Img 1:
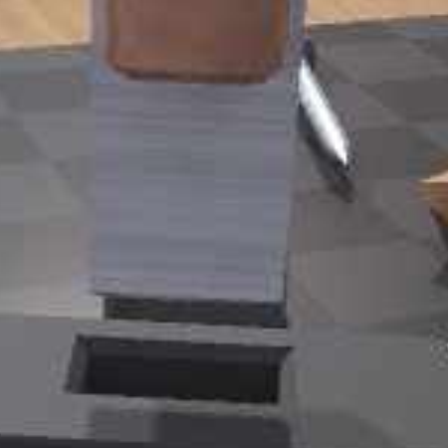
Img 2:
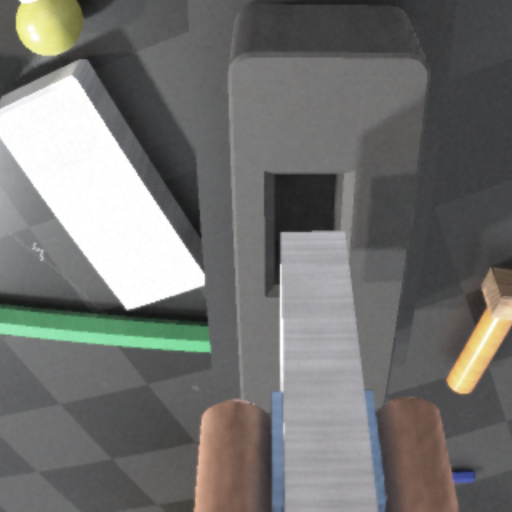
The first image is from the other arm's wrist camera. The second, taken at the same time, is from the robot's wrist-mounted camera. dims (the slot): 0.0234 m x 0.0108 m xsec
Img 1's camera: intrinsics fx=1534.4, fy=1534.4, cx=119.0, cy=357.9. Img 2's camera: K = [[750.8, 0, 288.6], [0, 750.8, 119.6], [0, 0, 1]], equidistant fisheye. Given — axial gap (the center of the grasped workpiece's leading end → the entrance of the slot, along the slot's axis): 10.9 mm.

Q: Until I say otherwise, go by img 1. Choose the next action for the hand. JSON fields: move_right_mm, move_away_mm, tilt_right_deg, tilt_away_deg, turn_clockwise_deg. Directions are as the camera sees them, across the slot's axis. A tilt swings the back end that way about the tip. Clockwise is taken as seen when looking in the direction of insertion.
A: {"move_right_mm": 0.0, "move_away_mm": 0.0, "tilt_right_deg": 0, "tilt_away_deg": 0, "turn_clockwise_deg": 0}
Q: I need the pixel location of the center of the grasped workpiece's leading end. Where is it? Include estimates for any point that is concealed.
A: (185, 286)
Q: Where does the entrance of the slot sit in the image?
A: (182, 369)
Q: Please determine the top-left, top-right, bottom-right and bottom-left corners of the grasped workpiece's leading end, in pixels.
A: (102, 268), (272, 277), (272, 305), (96, 296)
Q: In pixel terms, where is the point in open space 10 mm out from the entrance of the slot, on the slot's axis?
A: (185, 293)
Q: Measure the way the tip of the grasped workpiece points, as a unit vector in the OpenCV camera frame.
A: [-0.02, 0.87, 0.49]
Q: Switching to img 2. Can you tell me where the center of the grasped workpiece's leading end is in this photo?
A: (310, 283)
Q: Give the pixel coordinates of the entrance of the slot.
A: (307, 238)
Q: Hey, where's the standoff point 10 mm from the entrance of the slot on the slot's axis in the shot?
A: (310, 279)
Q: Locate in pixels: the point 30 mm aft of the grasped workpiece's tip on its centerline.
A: (319, 445)
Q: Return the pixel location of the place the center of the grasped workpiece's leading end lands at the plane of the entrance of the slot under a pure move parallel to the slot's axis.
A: (307, 238)
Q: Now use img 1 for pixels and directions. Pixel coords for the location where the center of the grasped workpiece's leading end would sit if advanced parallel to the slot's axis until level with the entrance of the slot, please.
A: (182, 369)
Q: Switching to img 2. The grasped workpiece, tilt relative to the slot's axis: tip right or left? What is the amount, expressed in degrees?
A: 0°
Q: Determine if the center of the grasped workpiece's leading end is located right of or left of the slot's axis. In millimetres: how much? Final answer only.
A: 0 mm
